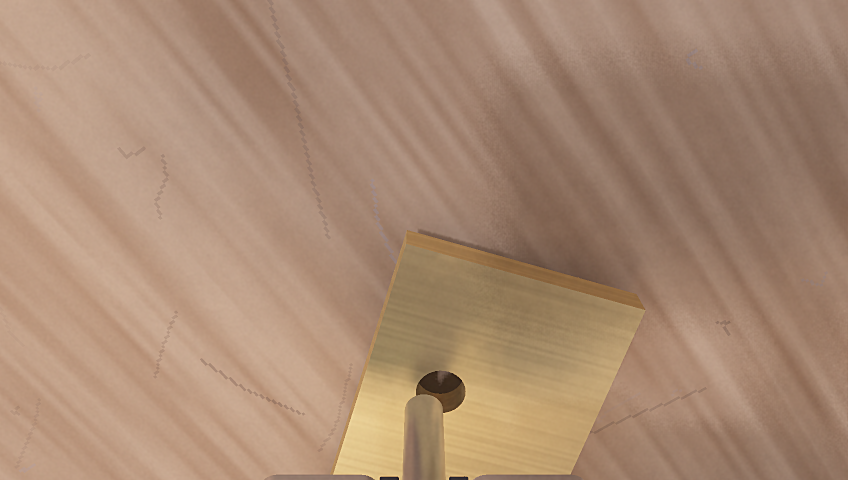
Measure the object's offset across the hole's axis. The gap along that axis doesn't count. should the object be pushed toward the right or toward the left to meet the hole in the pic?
toward the right
